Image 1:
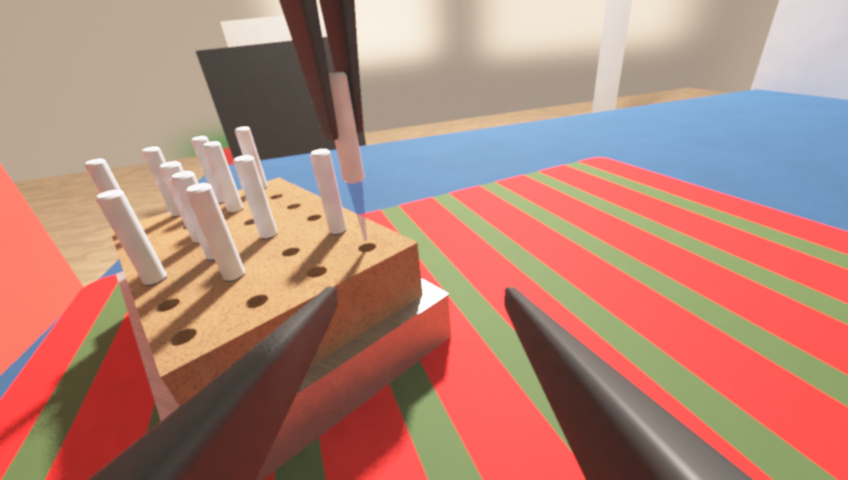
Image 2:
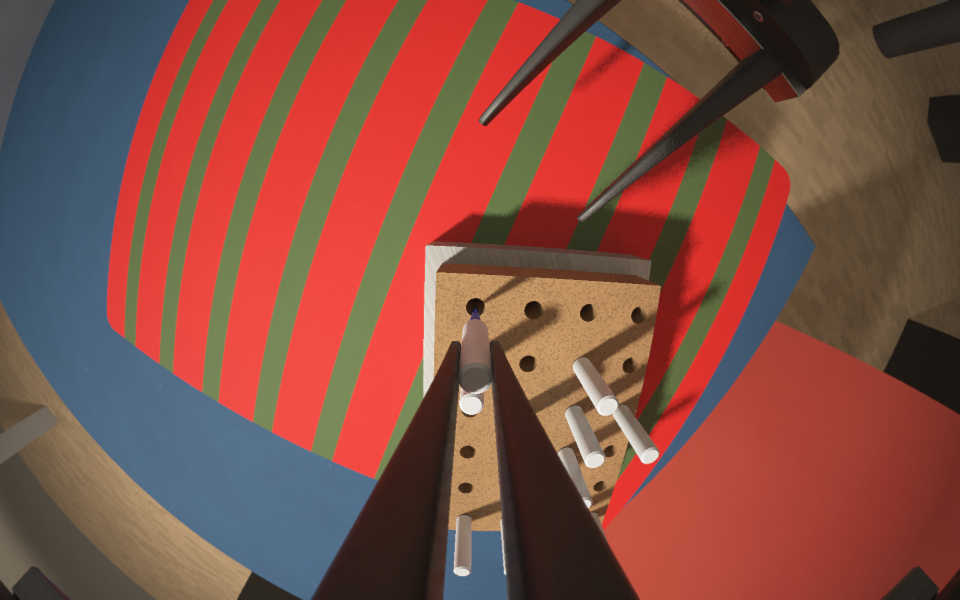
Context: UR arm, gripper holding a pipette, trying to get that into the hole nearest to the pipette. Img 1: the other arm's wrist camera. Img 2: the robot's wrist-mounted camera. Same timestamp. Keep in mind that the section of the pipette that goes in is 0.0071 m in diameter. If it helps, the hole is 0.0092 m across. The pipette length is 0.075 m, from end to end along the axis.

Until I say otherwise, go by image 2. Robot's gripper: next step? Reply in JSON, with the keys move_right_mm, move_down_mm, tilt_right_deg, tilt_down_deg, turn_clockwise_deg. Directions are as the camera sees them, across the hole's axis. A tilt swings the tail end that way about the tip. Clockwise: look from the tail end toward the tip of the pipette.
{"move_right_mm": 0.1, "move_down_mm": -0.1, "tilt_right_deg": 0, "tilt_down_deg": 0, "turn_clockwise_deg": 0}
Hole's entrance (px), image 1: (367, 247)
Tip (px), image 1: (365, 240)
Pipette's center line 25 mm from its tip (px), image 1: (356, 192)
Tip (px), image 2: (475, 309)
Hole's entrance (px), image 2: (475, 307)
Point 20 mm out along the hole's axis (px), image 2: (475, 319)
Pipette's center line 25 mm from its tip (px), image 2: (475, 325)
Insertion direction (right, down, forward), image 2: [0.00, -0.23, 0.97]
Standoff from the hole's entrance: 4 mm
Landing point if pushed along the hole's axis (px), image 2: (475, 307)
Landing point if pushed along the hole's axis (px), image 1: (367, 247)

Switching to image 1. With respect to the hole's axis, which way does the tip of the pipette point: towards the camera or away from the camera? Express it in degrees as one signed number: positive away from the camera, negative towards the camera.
0.0
